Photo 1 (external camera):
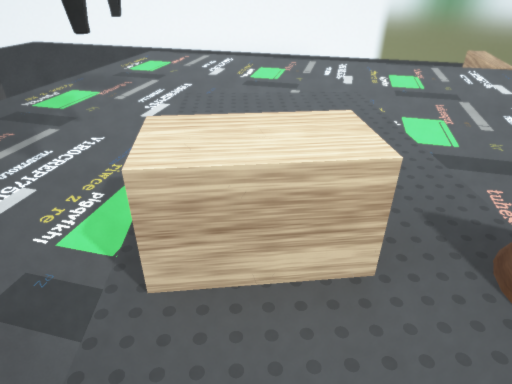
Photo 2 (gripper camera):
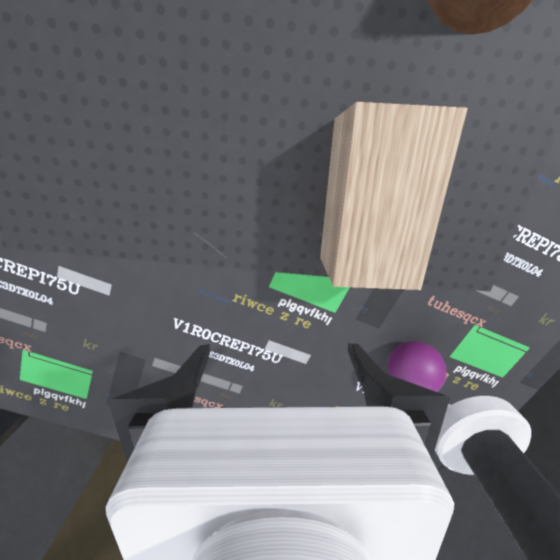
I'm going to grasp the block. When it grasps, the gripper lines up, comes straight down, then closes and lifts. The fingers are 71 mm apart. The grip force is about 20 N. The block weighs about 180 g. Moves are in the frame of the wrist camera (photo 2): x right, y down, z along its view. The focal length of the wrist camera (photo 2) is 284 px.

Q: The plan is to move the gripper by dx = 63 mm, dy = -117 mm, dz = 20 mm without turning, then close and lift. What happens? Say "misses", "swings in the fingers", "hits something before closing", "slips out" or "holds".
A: holds

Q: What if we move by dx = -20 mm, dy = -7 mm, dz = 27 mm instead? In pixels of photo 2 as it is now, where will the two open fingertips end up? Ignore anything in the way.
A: (188, 326) and (304, 325)

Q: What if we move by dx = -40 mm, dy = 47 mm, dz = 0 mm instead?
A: (133, 439) and (271, 438)

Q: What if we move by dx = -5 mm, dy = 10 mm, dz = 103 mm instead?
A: (233, 331) and (314, 330)

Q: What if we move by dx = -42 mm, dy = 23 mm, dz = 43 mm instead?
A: (162, 366) and (269, 365)

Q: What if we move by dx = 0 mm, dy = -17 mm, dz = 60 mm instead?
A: (230, 305) and (328, 304)

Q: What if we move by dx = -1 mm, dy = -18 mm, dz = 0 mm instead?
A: (208, 312) and (345, 311)

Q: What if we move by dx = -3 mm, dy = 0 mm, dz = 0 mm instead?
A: (203, 347) and (341, 346)

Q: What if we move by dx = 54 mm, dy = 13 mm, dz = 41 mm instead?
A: (306, 352) and (414, 351)
